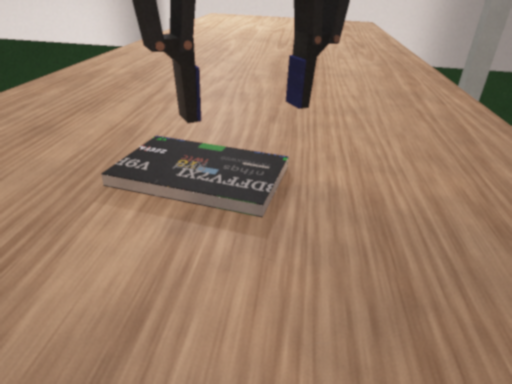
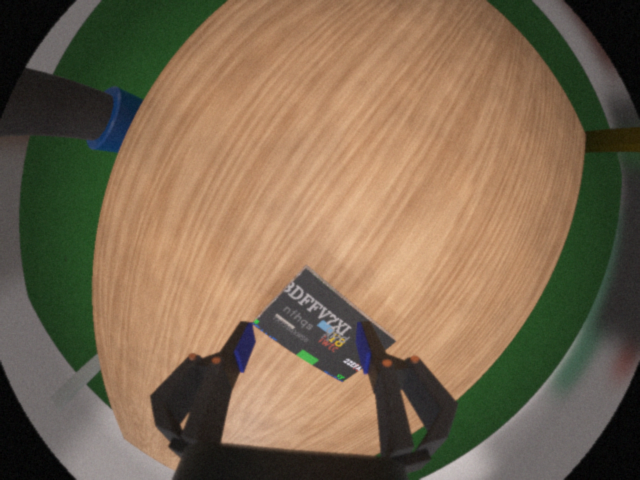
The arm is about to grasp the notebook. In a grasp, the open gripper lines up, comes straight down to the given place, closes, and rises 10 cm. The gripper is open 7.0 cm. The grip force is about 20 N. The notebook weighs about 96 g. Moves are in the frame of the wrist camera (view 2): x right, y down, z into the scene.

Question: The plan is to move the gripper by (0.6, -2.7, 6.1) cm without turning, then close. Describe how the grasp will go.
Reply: It slips out as the fingers close.

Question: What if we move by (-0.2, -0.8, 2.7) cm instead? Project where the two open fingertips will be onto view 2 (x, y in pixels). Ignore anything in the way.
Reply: (261, 309) and (349, 309)

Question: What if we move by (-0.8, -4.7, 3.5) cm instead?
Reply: (255, 260) and (341, 260)

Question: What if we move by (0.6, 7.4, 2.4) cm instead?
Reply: (276, 390) and (353, 390)

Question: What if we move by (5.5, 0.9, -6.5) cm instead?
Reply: (344, 414) and (479, 382)

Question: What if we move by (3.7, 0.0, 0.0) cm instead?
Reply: (306, 335) and (406, 328)

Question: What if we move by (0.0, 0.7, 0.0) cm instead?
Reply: (255, 341) and (355, 341)

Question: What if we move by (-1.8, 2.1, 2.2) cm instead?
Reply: (243, 342) and (327, 345)
